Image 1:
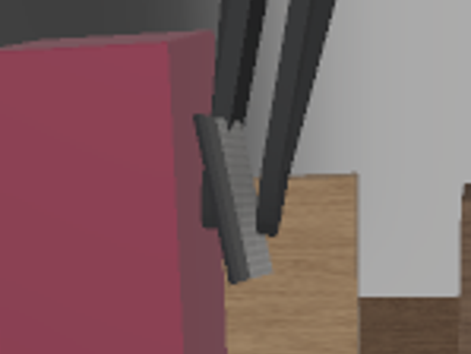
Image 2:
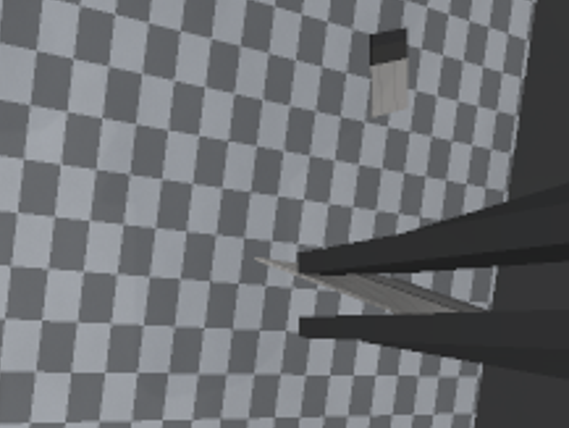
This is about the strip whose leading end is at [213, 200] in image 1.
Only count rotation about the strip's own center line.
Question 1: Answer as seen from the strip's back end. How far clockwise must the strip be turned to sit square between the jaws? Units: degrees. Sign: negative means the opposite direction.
-20.2

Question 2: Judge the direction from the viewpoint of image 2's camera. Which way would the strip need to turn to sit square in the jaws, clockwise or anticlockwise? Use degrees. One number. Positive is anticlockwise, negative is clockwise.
20.2

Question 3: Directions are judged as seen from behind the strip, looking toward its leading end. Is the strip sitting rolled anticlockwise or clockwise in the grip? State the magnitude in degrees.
clockwise, 20.2 deg
